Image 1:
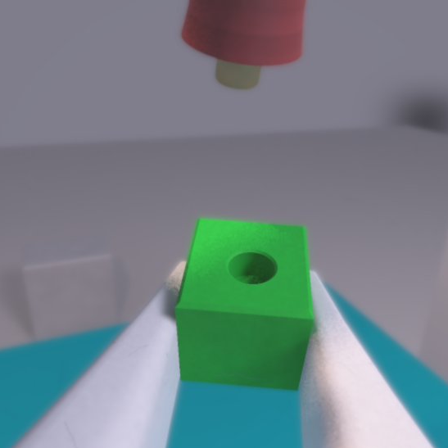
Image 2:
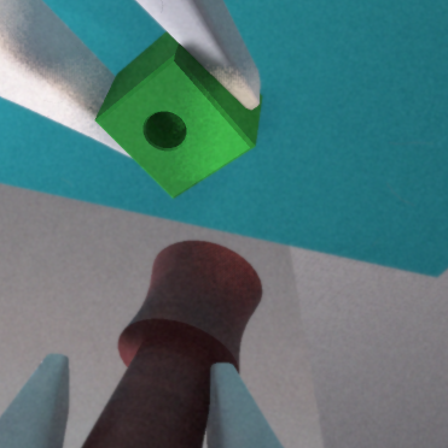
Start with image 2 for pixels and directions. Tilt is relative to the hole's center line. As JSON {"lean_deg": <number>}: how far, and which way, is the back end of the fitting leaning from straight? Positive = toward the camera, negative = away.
{"lean_deg": -3}
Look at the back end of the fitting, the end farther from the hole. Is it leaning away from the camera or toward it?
Away
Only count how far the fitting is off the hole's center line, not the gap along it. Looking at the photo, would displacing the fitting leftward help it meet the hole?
Yes
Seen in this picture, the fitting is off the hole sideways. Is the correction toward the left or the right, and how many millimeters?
Toward the left, 11.1 mm
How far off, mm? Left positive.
-11.1 mm
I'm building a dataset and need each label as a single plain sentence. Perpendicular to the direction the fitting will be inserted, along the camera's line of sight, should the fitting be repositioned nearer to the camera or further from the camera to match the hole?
It should be repositioned nearer to the camera.
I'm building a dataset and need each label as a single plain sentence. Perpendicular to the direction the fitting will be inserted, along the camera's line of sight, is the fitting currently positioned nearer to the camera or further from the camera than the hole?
It is positioned further from the camera.
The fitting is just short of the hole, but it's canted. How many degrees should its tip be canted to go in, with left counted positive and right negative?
+7°
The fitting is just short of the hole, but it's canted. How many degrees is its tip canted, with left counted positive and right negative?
-7°
